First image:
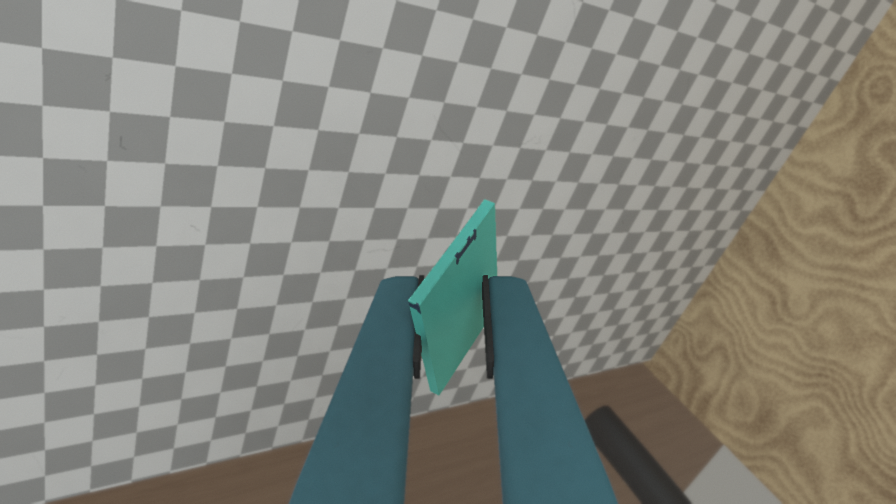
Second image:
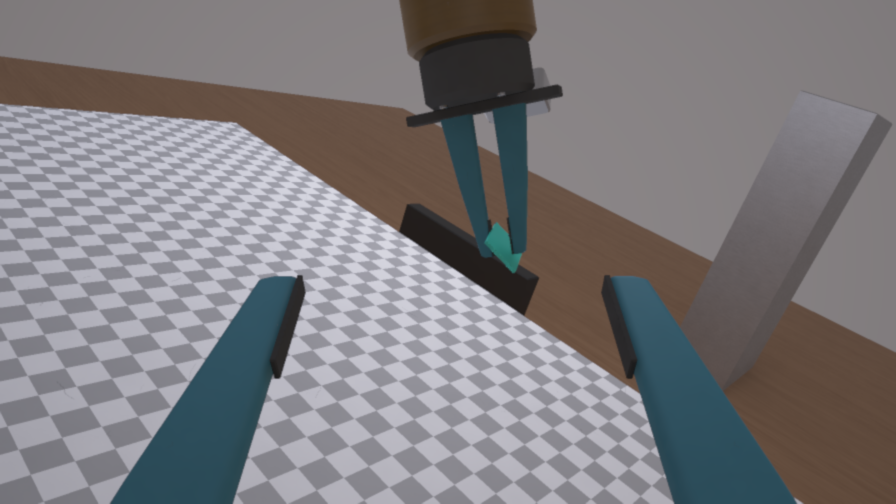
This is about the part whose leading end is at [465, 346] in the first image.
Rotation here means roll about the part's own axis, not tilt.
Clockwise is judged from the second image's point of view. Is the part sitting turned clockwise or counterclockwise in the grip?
counterclockwise
